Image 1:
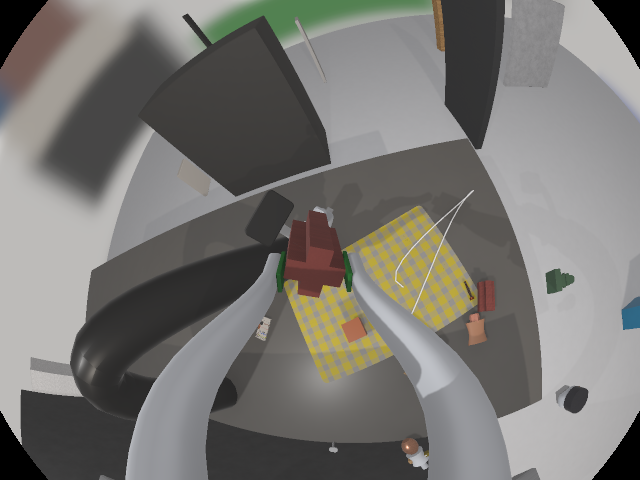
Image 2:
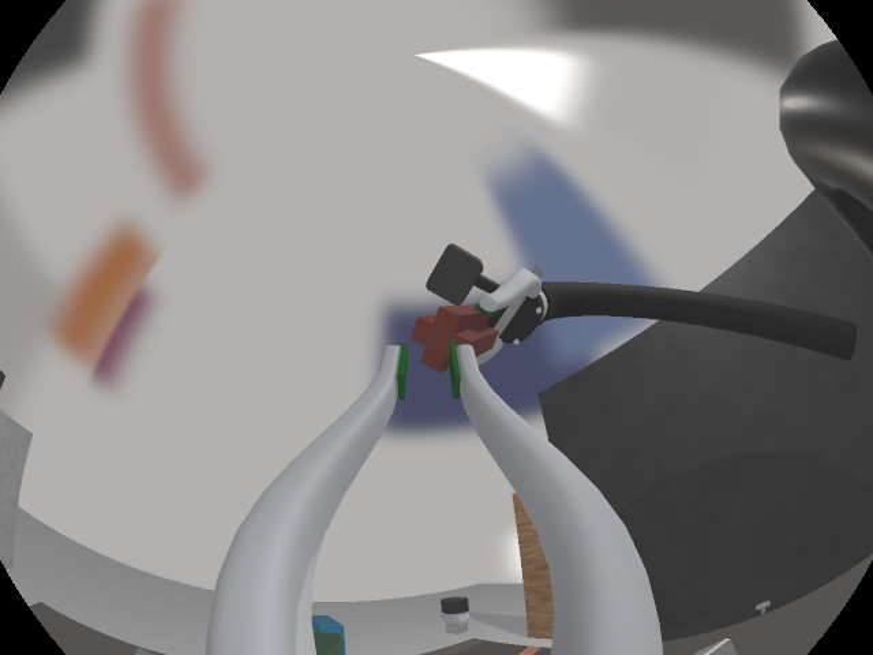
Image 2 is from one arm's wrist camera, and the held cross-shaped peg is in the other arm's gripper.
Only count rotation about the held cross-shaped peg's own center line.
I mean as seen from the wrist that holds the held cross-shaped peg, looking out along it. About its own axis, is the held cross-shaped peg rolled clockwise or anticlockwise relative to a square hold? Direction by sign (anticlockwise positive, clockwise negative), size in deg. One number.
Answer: -14
